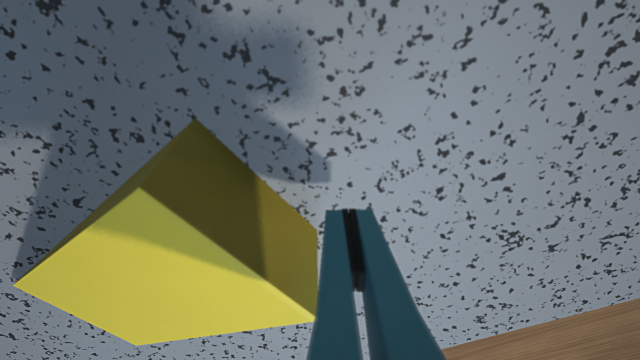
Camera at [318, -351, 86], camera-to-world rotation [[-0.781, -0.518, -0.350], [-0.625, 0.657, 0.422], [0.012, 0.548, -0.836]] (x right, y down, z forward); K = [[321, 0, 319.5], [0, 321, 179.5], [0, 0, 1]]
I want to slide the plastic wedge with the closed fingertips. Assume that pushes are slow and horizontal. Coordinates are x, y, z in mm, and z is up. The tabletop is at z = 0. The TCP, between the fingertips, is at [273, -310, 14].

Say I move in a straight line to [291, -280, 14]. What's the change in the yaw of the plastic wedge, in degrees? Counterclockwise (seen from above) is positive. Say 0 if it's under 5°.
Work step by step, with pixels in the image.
The push goes from [348, 217] to [242, 247].
In the image, it goes mostly left.
The center of mass is at [173, 262]. Projected to the push's height, it's at [171, 267].
The push's line passes through the center of mass.
Pushing left, through the center of mass, slides it with almost no turn.
Answer: 0
